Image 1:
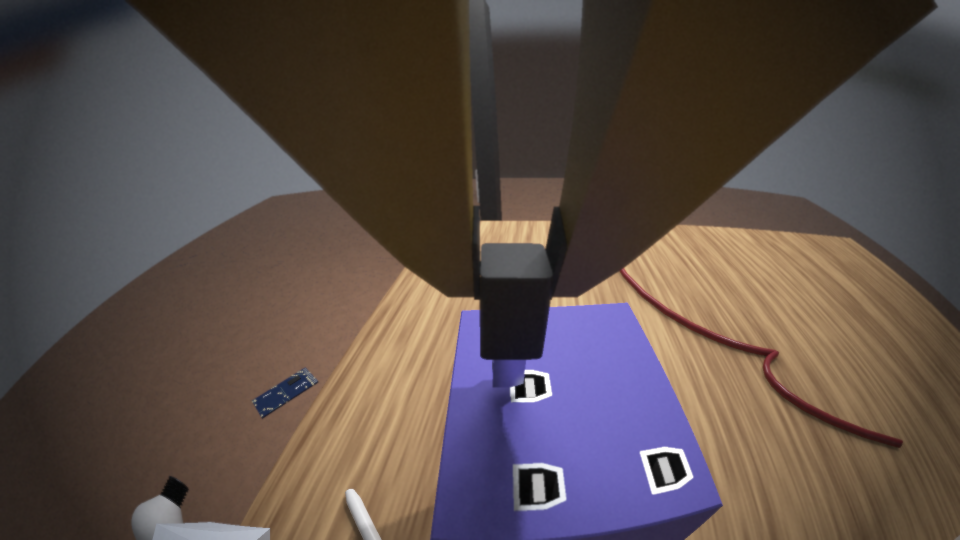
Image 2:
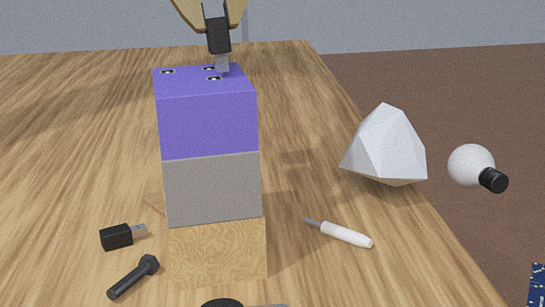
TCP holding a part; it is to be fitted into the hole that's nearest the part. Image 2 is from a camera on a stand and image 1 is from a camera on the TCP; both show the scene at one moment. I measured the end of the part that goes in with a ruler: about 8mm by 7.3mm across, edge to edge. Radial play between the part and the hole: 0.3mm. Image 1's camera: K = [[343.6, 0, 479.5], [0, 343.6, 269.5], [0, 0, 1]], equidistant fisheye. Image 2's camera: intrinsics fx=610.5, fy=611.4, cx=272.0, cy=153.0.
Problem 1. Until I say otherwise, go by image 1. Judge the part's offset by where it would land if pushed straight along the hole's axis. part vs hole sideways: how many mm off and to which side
5.6 mm, left
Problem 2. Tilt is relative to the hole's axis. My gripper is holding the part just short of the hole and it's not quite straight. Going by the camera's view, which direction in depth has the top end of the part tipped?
Toward the camera
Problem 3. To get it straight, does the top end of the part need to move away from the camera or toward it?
Away
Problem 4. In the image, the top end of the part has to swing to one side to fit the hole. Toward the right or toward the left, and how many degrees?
Toward the left, 4°
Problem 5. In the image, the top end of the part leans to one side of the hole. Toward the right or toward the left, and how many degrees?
Toward the right, 4°
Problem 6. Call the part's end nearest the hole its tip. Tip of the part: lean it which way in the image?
Right
